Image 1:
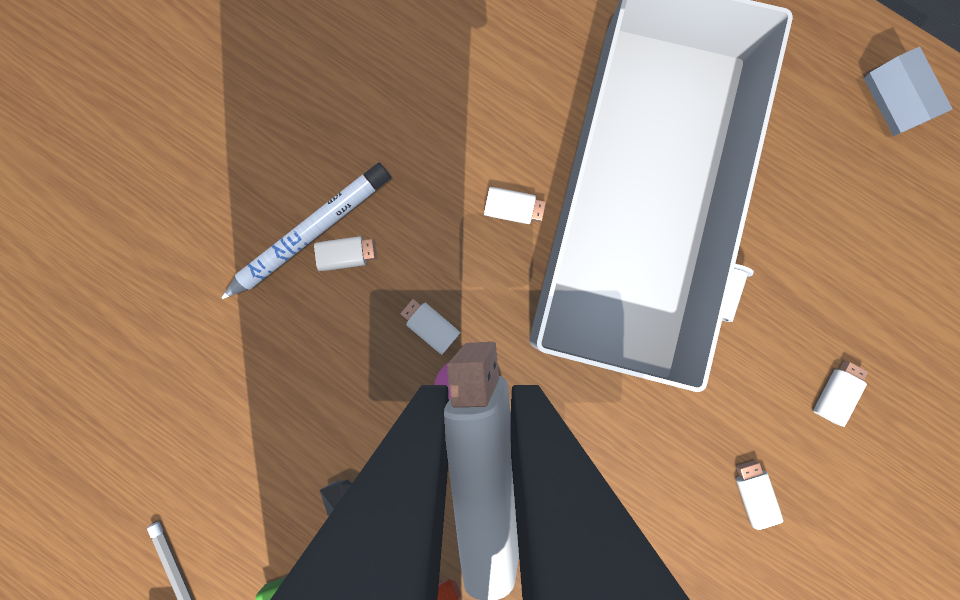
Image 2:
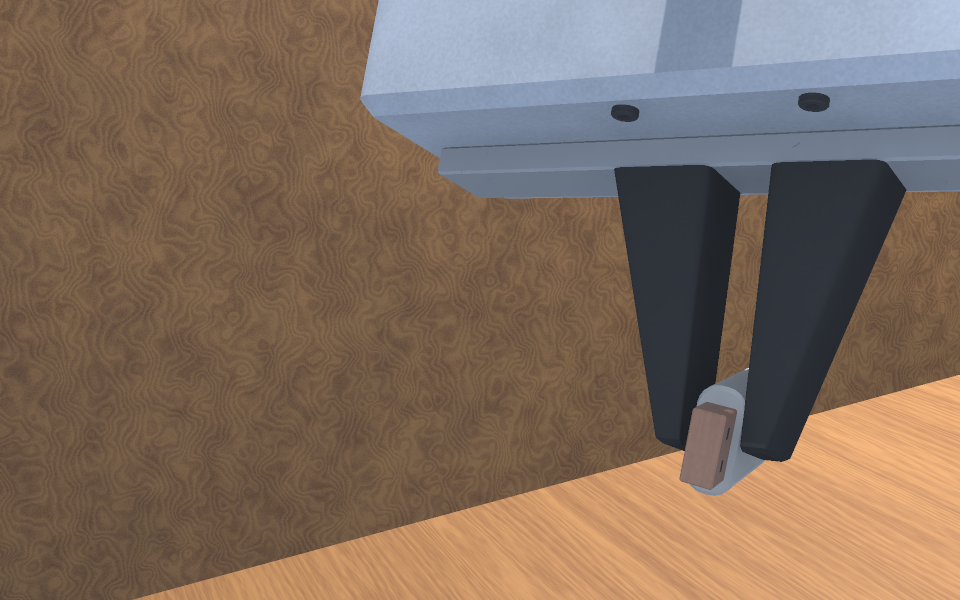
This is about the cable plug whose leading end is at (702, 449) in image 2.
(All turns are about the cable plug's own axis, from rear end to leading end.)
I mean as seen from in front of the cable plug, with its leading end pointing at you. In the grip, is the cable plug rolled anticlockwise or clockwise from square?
clockwise
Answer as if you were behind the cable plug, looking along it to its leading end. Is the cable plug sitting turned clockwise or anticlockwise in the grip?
anticlockwise
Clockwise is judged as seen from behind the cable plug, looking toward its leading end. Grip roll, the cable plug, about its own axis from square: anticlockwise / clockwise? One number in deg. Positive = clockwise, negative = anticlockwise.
-11.0
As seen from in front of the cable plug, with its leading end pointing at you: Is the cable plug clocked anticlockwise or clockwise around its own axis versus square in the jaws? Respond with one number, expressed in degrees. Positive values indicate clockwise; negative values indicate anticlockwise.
11.0
